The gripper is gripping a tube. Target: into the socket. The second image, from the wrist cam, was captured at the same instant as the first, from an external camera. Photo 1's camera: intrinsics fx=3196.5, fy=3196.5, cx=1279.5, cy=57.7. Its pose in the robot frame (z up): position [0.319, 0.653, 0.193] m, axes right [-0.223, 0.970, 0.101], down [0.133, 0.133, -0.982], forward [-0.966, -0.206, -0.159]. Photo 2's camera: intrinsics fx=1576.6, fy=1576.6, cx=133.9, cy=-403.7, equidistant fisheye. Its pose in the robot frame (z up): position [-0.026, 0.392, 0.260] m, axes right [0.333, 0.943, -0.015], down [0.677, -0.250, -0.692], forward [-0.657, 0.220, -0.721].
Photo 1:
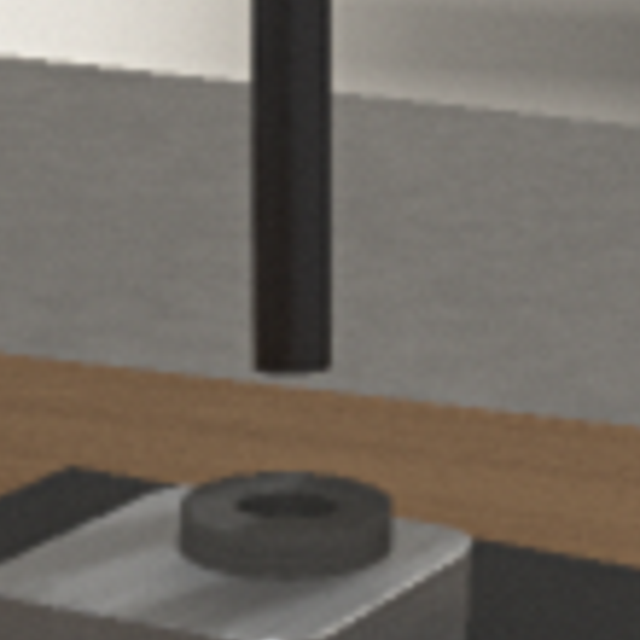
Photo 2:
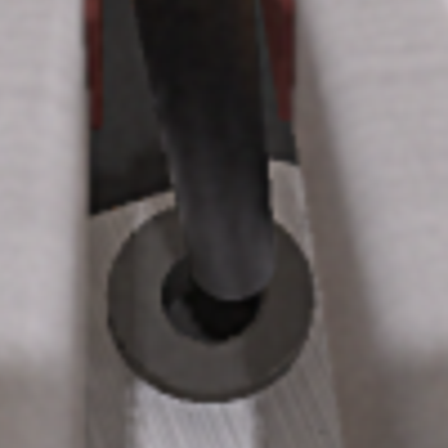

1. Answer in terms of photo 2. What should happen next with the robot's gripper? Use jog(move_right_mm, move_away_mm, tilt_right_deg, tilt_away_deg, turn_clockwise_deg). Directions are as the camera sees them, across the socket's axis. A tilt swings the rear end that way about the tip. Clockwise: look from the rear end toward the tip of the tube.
jog(-2.5, 2.2, 5, 0, 0)
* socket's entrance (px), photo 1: [288, 501]
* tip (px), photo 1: [292, 367]
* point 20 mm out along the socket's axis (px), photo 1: [295, 369]
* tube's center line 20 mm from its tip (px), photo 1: [292, 230]
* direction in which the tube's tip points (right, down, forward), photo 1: [-0.03, 0.99, 0.10]
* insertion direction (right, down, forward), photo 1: [-0.10, 0.98, 0.16]
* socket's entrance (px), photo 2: [211, 293]
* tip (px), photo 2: [232, 260]
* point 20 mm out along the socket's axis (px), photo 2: [215, 246]
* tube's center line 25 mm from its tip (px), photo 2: [222, 188]
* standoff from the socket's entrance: 21.3 mm
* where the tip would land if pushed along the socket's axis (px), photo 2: [227, 309]
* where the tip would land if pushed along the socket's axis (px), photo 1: [284, 508]
